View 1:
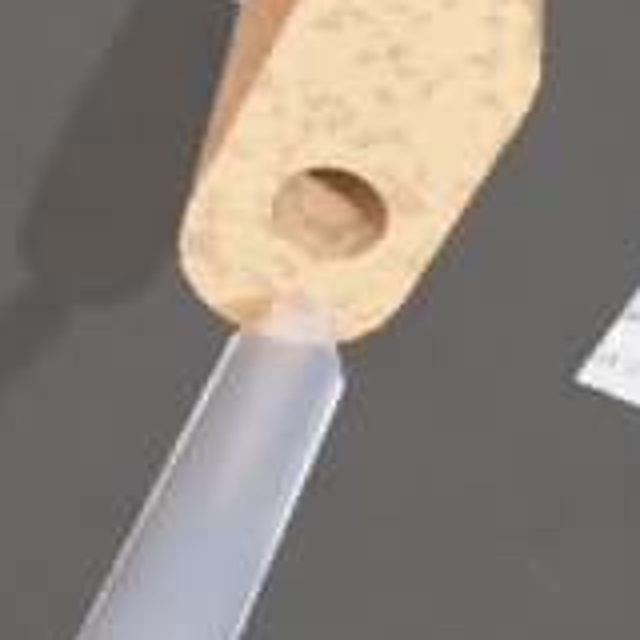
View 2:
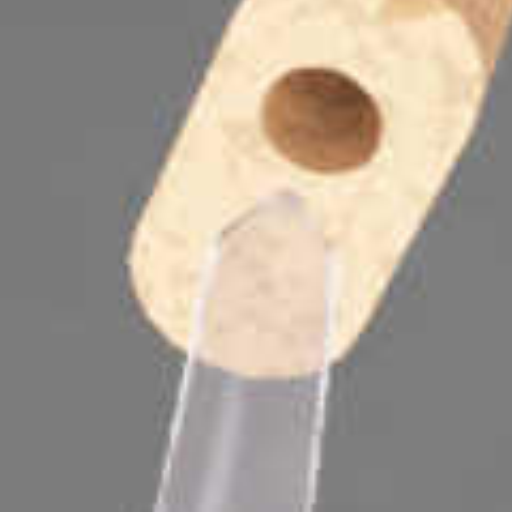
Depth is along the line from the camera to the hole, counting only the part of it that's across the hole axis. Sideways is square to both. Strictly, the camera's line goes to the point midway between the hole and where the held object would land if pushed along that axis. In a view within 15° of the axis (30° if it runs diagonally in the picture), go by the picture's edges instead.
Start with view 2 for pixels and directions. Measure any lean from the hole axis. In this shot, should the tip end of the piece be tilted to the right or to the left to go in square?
It should be tilted to the right.

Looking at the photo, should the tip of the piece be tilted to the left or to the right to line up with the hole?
To the right.

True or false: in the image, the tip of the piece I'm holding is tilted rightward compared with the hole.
False
